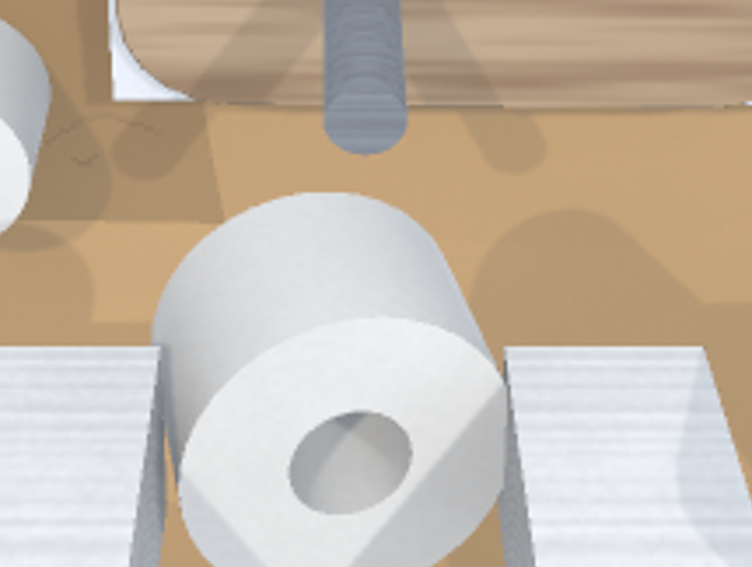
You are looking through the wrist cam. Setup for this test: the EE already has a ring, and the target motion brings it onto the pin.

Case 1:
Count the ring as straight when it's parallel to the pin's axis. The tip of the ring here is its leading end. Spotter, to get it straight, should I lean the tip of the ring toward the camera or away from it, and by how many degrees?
Toward the camera, 7.4°

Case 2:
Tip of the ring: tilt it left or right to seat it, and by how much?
Right by 12.8°

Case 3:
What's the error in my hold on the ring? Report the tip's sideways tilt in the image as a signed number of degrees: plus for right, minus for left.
-12.8°

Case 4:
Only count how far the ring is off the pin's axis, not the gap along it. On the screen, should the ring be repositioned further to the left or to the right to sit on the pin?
It should be repositioned further to the right.

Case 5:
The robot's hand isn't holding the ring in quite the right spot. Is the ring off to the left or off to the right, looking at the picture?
It's off to the left.

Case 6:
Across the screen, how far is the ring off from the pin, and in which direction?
4.9 mm to the left
